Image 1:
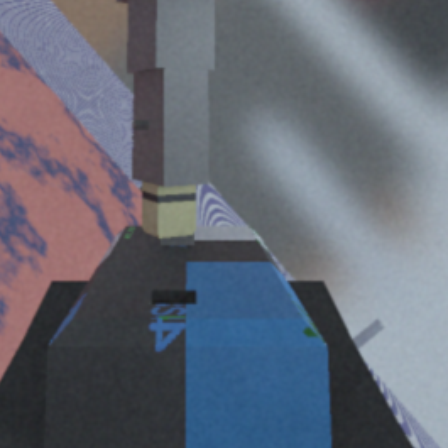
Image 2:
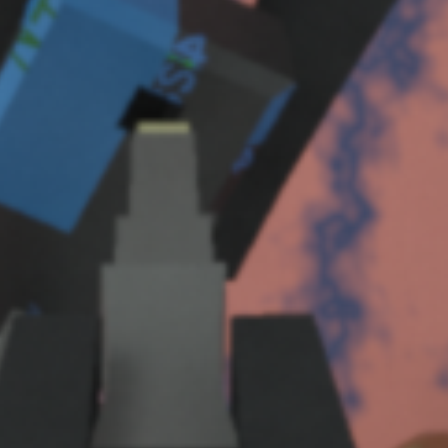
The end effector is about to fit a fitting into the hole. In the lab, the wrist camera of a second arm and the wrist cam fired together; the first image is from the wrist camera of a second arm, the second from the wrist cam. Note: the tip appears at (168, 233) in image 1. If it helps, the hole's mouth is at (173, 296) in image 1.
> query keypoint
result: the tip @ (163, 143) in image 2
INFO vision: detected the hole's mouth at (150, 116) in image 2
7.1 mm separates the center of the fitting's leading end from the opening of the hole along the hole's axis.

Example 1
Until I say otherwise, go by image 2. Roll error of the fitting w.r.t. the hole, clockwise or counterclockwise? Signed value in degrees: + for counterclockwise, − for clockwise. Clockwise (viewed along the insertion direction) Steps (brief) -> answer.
Across its tip, its midline runs from (142, 143) to (184, 143)
Matched to the hole, that would run from (144, 134) to (182, 152)
So it's rolled about 27° counterclockwise
Answer: 27

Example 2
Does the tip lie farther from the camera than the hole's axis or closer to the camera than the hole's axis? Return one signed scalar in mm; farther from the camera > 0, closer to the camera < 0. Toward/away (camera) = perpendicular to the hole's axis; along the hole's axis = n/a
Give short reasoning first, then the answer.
Image 2: tip at (163, 143), hole at (150, 116)
Image 1: tip at (168, 233), hole at (173, 296)
Let g be the gap along the axis, d the offset away from image 2's camera, and s the offset to the right in image 2
s ≈ 1.3 mm
In image 2 it looks 2.5 mm out along the axis: 0.5 g + 0.87 d - 0.01 s = 2.5
In image 1 it looks 6.4 mm out along the axis: 0.96 g + 0.25 d - 0.12 s = 6.4
Solving: g = 7.1 mm, d = -1.2 mm
Answer: -1.2

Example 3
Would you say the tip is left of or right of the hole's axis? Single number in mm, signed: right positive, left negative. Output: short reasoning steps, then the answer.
Tip at (163, 143), hole at (150, 116)
Gap along the axis ≈ 7.1 mm
Pushed straight in, it lands at (163, 104)
Its miss has a component of 12.8 px right
Scale that way ≈ 10.06 px/mm
Offset = 12.8 / 10.06 = 1.3 mm
Answer: 1.3

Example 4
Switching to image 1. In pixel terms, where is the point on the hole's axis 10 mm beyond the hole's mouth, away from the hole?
(174, 204)

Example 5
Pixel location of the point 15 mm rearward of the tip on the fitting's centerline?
(169, 98)

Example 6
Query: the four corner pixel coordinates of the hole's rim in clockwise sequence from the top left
(151, 289), (196, 289), (197, 304), (148, 304)

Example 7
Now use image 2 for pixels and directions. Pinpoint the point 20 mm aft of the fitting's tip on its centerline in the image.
(164, 281)

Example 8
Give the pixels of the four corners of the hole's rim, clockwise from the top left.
(138, 84), (185, 105), (162, 147), (115, 126)

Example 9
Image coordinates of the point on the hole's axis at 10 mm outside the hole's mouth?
(149, 172)

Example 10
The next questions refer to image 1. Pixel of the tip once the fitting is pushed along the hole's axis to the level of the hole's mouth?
(167, 301)

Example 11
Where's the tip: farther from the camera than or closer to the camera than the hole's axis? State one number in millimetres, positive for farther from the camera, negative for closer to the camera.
-1.7

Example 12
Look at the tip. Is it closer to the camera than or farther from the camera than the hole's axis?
Closer
